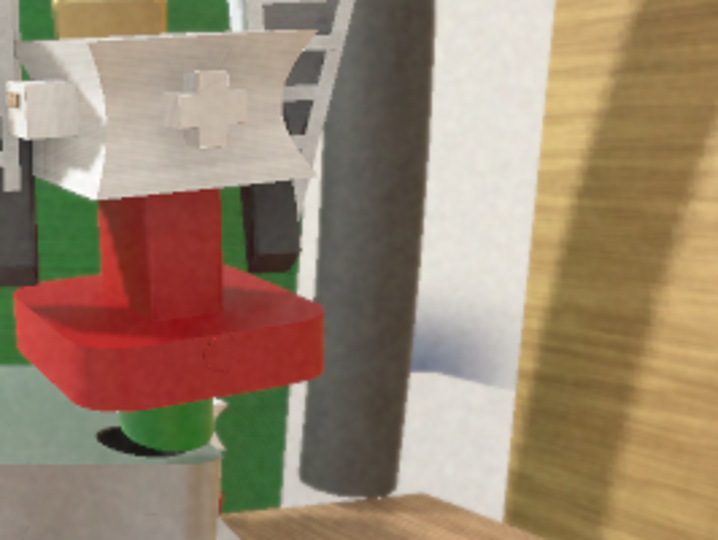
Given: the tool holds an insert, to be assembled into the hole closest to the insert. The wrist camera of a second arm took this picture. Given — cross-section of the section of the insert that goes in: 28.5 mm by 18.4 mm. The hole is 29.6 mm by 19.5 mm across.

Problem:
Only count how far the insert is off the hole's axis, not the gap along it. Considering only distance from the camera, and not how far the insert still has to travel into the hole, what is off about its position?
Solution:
It is too close to the camera
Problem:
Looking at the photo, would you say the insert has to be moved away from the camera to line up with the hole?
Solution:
Yes
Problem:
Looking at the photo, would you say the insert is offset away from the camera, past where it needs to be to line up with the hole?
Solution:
No
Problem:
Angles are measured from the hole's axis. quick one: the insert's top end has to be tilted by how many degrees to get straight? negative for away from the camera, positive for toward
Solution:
-8.7°
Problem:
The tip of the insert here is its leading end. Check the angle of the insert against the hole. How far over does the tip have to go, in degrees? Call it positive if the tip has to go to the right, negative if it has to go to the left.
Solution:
-5.6°
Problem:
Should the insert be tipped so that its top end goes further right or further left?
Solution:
right
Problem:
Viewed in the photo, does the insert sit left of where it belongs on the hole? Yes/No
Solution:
No
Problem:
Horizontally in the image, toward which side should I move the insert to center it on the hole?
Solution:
The left.
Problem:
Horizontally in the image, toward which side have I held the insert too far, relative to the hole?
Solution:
The right.
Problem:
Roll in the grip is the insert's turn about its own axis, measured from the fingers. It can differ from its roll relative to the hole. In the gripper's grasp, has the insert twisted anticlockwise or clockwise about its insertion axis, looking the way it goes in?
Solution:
Anticlockwise
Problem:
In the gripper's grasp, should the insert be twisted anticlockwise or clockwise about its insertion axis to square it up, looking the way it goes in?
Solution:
Clockwise
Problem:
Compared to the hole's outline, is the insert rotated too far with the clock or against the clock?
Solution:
against
